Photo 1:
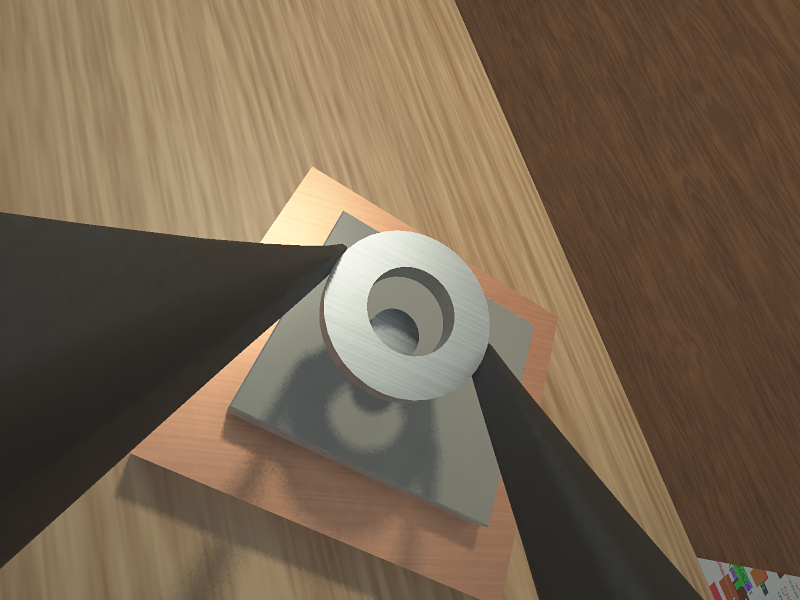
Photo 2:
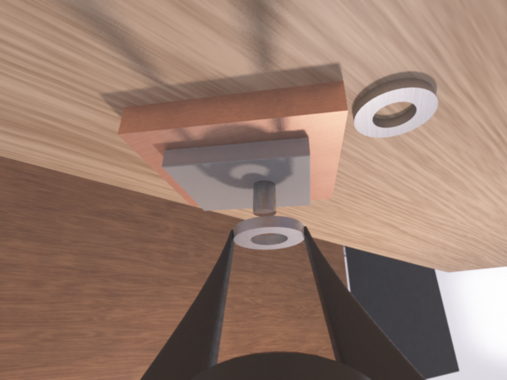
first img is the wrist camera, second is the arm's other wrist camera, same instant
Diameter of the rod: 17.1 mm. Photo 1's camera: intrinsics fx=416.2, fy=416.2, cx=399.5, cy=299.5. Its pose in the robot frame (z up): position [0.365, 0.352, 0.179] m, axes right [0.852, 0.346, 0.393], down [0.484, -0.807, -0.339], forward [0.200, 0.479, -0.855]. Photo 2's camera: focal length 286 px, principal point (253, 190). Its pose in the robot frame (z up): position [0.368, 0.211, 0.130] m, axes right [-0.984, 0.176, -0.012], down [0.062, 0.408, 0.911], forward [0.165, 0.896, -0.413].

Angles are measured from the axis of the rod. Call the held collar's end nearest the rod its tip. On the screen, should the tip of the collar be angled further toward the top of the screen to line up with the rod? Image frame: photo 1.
No
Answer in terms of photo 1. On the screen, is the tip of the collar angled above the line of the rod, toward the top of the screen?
Yes
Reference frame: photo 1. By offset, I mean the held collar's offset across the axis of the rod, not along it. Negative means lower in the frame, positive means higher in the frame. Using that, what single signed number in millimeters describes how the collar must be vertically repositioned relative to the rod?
-1.1 mm
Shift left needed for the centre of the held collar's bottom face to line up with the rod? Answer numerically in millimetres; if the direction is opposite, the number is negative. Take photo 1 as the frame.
-2.6
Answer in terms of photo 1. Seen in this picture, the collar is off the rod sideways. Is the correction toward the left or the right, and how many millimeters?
Toward the right, 2.6 mm
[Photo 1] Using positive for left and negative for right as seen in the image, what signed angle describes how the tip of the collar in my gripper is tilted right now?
-3.7°
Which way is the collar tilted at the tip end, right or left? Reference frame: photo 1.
Right
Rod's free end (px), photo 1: (395, 333)
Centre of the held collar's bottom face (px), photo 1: (402, 317)
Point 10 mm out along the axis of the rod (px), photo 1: (408, 324)
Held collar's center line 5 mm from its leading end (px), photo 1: (408, 312)
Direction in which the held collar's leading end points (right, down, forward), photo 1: [-0.33, 0.32, 0.89]
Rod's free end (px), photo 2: (264, 213)
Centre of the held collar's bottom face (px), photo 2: (268, 229)
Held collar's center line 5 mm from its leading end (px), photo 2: (268, 235)
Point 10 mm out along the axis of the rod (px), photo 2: (264, 226)
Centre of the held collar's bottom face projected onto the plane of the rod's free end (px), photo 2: (268, 212)
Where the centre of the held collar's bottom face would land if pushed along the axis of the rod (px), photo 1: (387, 329)
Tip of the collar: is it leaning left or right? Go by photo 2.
Left.
